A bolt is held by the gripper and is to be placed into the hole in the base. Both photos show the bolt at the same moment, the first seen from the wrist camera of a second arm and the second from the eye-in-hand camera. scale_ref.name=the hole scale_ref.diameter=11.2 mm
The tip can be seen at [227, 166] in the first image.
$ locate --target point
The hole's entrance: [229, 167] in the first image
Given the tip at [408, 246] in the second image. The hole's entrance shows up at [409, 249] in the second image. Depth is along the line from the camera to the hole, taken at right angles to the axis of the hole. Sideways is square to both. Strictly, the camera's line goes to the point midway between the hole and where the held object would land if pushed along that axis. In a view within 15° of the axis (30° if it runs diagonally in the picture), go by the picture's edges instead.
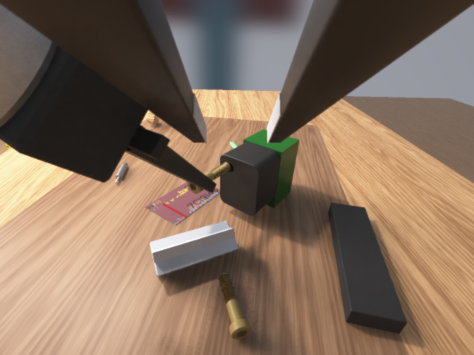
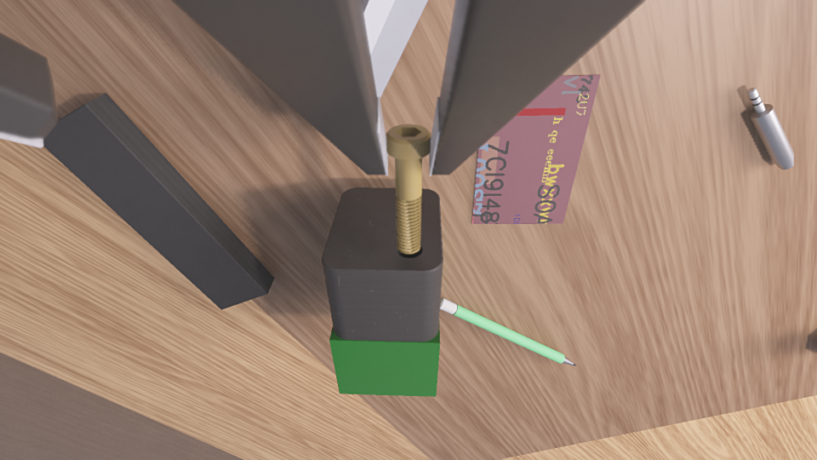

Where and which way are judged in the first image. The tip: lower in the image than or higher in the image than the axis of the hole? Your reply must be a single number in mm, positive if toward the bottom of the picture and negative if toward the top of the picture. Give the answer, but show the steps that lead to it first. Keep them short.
Tip at [227, 166], hole at [229, 167]
Gap along the axis ≈ 4.9 mm
Pushed straight in, it lands at [229, 164]
Its miss has a component of 2.5 px toward the top of the picture
Scale that way ≈ 0.93 px/mm
Offset = 2.5 / 0.93 = 2.7 mm
Answer: -2.7

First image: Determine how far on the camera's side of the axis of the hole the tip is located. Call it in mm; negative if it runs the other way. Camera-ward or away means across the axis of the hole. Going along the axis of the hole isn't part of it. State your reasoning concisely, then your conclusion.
The first image: tip at [227, 166], hole at [229, 167]
The second image: tip at [408, 246], hole at [409, 249]
Let g be the gap along the axis, d the offset away from the first image's camera, and s the offset downward in the first image
s ≈ -2.7 mm
In the first image it looks 1.5 mm out along the axis: 0.73 g + 0.69 d = 1.5
In the second image it looks -0.4 mm across the axis (right is positive): 0.75 d - 0.66 s = -0.4
Solving: g = 4.8 mm, d = -2.9 mm
Answer: 2.9

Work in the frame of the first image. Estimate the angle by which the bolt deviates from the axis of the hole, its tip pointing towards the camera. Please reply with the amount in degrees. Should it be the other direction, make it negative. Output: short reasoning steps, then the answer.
Tip at [227, 166]
50 mm back along its center line: [193, 186]
If it were straight, that would be at [193, 186]
The difference has a component of 0.1 px nearer to the camera
At about 0.62 px/mm, that's 0.1 / 0.62 = 0.2 mm
Its back end leans asin(0.2 / 50) = 0° that way
Answer: 0
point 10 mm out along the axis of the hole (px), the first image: [223, 171]
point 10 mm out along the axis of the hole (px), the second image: [409, 231]
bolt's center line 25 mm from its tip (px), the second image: [408, 195]
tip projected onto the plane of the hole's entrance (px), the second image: [408, 255]
